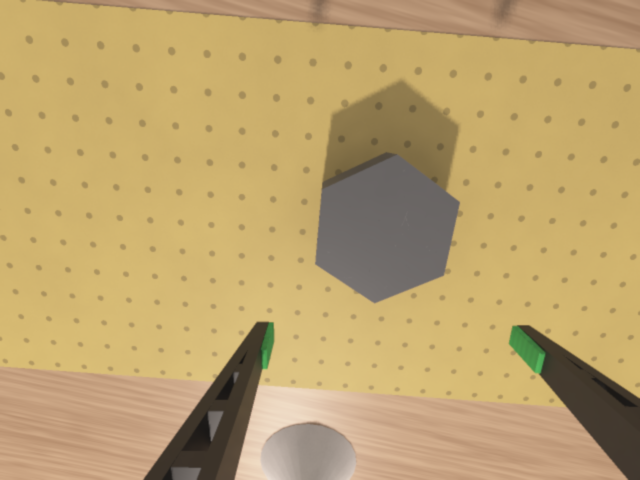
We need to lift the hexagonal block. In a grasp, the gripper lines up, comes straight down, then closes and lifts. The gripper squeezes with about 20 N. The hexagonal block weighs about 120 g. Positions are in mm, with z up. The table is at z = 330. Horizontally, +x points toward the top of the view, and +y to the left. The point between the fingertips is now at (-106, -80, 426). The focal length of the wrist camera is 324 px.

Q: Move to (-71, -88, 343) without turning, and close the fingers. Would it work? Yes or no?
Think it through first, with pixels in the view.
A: Open fingertips: (308, 191) and (453, 193)
Their height above the table: 13 mm
Way in: clear.
The fingers overlap it by 17 mm from their tips.
Width at the pads: 69 mm
Once gripped, the pads press on it head-on.
Weight: about 120 g
Center of mass: (380, 226), 19 mm horizontally from the middle of where it's gripped
The pads can hold that.
Answer: Yes
